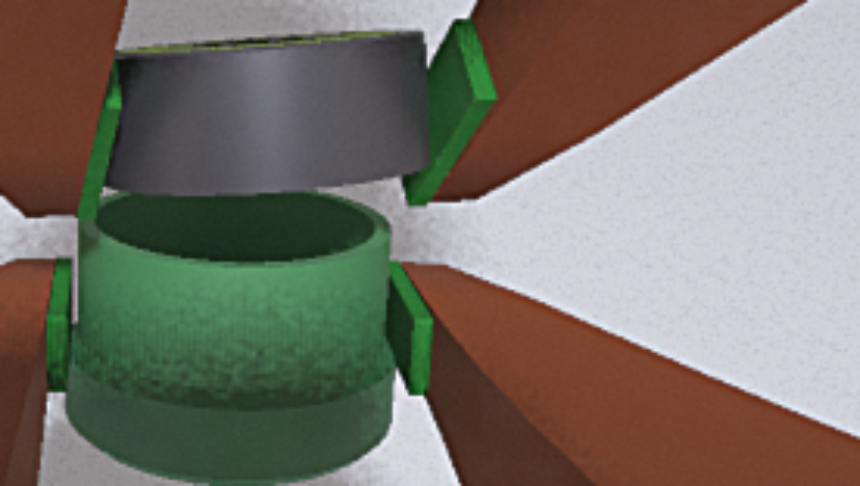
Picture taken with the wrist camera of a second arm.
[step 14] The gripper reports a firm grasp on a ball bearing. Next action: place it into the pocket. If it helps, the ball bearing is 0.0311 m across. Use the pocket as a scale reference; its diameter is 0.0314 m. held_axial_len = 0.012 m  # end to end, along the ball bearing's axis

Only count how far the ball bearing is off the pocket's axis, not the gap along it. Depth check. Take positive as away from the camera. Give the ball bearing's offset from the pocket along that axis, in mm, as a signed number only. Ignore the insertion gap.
-19.4
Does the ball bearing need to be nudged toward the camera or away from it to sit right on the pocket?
Away from it
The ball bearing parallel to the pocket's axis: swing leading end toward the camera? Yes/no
No
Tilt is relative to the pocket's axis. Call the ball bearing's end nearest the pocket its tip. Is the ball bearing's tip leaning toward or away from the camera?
It's leaning toward the camera.
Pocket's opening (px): (233, 219)
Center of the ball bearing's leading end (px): (262, 170)
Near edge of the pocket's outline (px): (230, 262)
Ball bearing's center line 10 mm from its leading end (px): (256, 64)
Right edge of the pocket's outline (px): (375, 225)
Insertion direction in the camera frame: [-0.01, 0.96, 0.28]
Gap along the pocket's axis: 10.5 mm
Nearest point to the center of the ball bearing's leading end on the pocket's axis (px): (236, 127)
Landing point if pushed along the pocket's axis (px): (258, 275)
